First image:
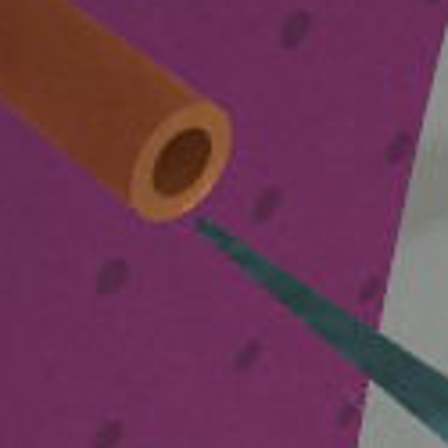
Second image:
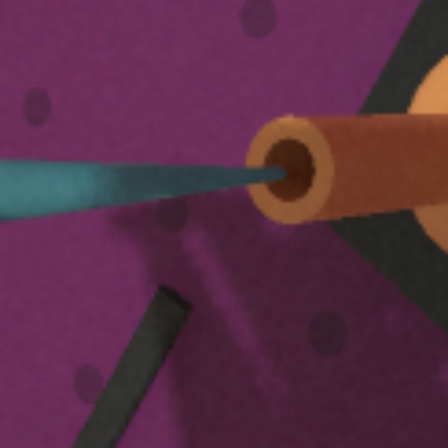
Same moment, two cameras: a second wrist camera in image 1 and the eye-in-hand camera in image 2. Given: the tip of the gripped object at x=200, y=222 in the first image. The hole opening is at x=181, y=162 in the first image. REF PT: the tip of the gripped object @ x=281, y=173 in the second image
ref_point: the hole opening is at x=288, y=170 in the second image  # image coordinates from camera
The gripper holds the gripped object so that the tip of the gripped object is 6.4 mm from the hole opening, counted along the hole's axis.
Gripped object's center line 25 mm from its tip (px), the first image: x=402, y=376
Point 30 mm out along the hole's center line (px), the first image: x=417, y=337
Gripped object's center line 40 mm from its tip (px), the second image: x=16, y=189
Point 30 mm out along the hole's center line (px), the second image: x=113, y=181
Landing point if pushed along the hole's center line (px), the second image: x=313, y=171
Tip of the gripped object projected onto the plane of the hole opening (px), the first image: x=155, y=187

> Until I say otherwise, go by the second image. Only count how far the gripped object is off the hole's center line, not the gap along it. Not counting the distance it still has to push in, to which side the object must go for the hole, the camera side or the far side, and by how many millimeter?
To the far side, 3.2 mm.

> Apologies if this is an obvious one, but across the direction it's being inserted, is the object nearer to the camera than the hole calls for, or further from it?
nearer

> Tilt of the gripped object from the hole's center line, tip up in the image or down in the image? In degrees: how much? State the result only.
0°

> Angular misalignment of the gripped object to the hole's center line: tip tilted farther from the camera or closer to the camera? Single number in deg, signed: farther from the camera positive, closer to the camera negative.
0
